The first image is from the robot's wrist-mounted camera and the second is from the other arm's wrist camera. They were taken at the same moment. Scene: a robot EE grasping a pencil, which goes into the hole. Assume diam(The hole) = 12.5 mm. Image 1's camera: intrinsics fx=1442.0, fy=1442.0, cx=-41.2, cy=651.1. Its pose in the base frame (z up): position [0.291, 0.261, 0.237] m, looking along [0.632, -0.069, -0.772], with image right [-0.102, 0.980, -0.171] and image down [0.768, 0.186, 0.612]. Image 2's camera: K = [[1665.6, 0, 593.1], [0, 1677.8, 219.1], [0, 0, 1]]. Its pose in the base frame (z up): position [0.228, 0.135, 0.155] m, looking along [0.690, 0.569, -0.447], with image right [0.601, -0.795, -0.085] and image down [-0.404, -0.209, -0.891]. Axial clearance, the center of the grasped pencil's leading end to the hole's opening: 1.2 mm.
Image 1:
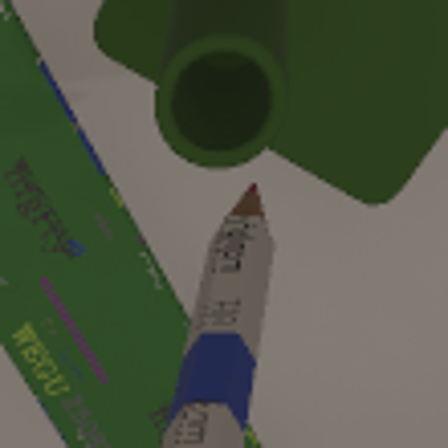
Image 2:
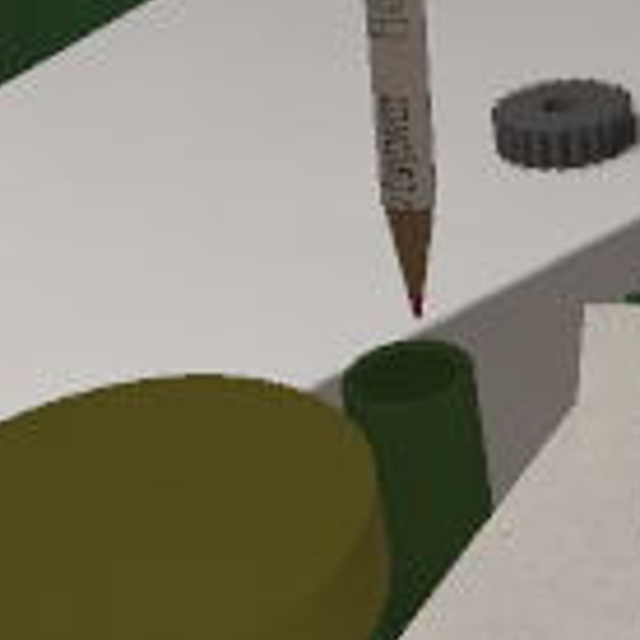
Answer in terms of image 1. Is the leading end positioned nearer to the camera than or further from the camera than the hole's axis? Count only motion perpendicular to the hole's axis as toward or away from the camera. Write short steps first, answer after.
Image 1: leading end at x=253, y=186, hole at x=220, y=104
Image 2: leading end at x=417, y=318, hole at x=406, y=372
Let g be the gap along the axis, d the offset away from image 1's camera, and s the offset to the right in image 1
s ≈ 4.8 mm
In image 1 it looks 9.8 mm out along the axis: 0.3 g + 0.95 d - 0.04 s = 9.8
In image 2 it looks 6.6 mm out along the axis: 0.86 g + 0.4 d + 0.32 s = 6.6
Solving: g = 1.2 mm, d = 10.1 mm
Final answer: Further
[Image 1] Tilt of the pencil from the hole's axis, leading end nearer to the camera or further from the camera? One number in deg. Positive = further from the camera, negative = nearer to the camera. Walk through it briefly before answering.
If it were straight, the pencil would be seen about 20° from end-on
It's seen about 22° from end-on
Its rear end leans 22 - 20 = 2° further from the camera, so its leading end points nearer to the camera
Final answer: -2
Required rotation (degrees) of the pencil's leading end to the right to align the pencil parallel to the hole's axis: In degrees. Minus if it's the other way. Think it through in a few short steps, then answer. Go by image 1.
Leading end at x=253, y=186
50 mm back along its center line: x=216, y=374
If it were straight, that would be at x=247, y=360
The difference has a component of 29.3 px to the left
At about 9.72 px/mm, that's 29.3 / 9.72 = 3.0 mm
Its rear end leans asin(3.0 / 50) = 3° that way, so its leading end points to the right
Final answer: -3
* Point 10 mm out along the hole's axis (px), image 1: x=218, y=130
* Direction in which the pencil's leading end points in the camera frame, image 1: [0.23, -0.63, 0.74]
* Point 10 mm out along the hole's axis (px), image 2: x=395, y=302
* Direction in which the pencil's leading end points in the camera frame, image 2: [0.02, 0.89, 0.45]
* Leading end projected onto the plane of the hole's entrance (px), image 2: x=418, y=326
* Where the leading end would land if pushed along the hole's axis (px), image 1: x=253, y=182
